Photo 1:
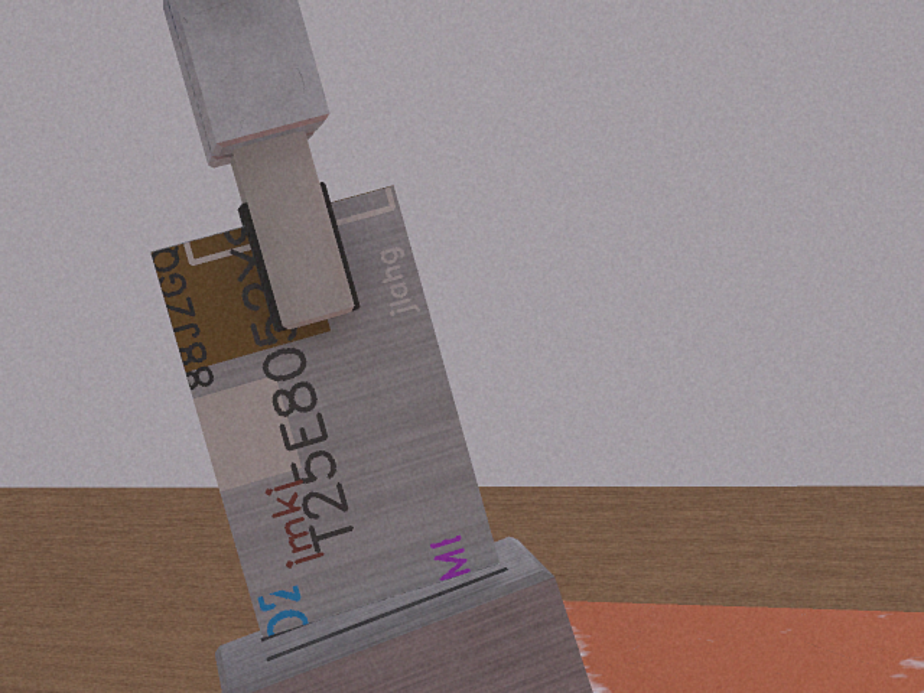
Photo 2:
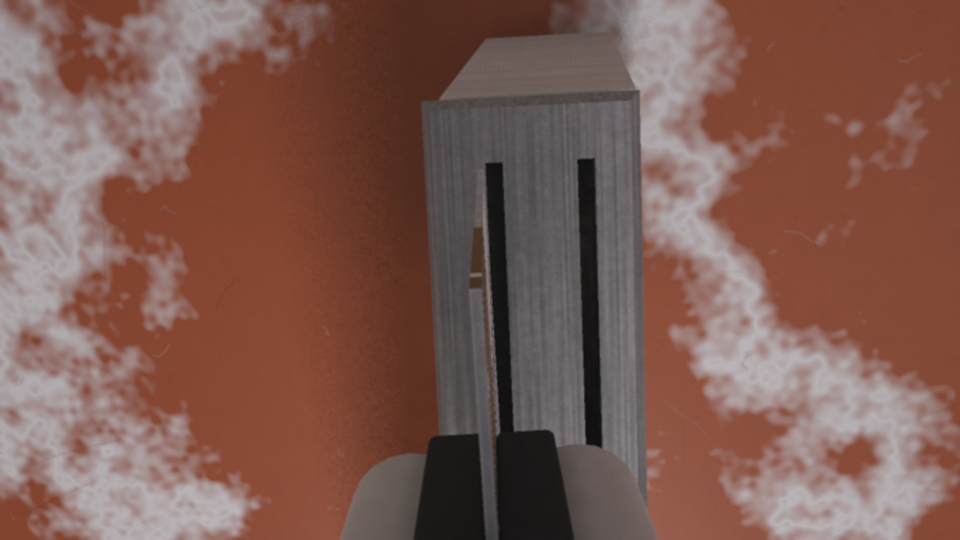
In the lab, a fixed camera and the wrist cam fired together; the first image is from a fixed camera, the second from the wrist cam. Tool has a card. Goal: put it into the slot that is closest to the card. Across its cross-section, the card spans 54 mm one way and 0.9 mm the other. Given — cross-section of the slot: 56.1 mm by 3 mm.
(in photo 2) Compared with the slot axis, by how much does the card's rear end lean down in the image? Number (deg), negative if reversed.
3
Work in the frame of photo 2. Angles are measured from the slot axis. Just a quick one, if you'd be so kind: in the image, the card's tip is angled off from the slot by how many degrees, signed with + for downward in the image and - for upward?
-3°
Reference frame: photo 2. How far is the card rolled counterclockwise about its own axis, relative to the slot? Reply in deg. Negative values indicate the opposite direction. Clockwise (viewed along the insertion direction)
1
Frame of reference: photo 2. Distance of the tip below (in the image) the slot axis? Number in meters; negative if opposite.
-0.0003
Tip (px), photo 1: x=382, y=600
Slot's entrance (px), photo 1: x=388, y=613
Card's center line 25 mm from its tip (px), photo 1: x=350, y=490
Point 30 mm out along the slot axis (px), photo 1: x=344, y=486
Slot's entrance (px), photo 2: x=500, y=322
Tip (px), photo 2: x=490, y=324
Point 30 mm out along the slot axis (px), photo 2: x=484, y=366
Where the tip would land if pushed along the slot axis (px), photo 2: x=492, y=320
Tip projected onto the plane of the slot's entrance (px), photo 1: x=387, y=615
